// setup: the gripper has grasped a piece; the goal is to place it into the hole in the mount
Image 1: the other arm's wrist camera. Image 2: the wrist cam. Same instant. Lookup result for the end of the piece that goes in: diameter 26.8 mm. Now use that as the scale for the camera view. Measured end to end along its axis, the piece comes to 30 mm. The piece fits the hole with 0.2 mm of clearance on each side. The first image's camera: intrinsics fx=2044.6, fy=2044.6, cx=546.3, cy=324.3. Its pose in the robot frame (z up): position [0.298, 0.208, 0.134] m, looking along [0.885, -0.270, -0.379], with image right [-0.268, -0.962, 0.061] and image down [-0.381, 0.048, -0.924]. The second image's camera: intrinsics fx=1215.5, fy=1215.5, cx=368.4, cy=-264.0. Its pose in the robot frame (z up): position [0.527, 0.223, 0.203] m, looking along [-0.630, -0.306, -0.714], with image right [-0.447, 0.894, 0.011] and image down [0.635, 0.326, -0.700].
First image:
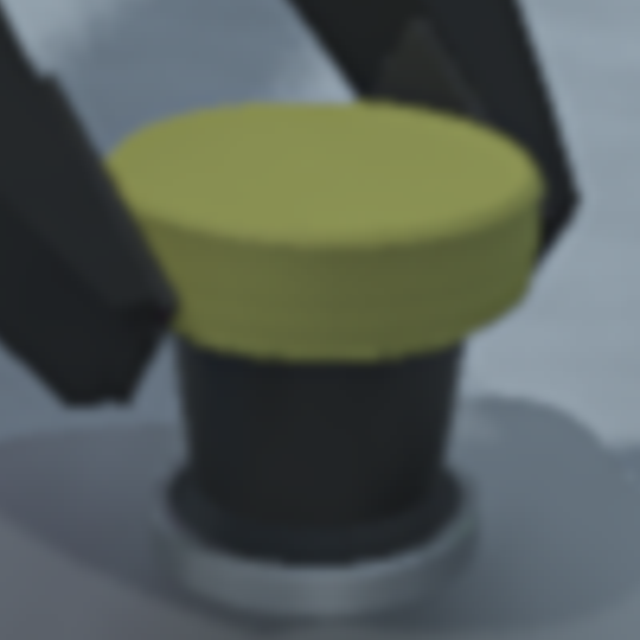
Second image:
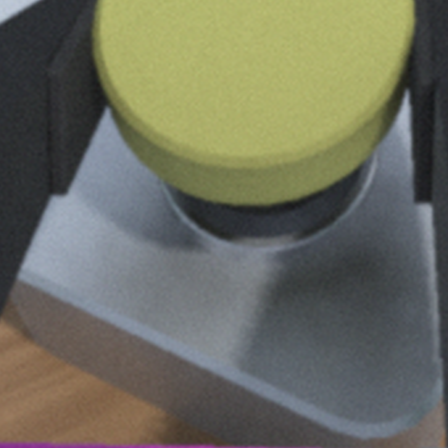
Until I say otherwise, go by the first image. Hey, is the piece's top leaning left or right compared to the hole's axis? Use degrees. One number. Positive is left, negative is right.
0.0
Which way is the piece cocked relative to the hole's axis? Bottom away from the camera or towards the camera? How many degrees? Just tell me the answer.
0.0°
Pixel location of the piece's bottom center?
(317, 467)
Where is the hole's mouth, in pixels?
(316, 491)
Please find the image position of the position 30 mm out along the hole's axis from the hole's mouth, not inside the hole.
(323, 181)
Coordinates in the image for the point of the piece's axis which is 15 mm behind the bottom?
(320, 316)
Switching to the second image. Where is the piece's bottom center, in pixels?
(266, 129)
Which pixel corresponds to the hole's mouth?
(267, 137)
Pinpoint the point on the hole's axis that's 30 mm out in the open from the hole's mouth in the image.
(255, 19)
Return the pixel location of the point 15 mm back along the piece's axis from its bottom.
(260, 73)
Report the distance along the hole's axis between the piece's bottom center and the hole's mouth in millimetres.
2 mm
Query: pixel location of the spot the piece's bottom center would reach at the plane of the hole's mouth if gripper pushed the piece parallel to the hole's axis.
(267, 137)
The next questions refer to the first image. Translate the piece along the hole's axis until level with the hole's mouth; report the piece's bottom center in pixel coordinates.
(316, 491)
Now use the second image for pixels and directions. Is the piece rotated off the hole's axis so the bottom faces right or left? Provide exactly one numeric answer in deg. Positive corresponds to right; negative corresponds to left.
0.0
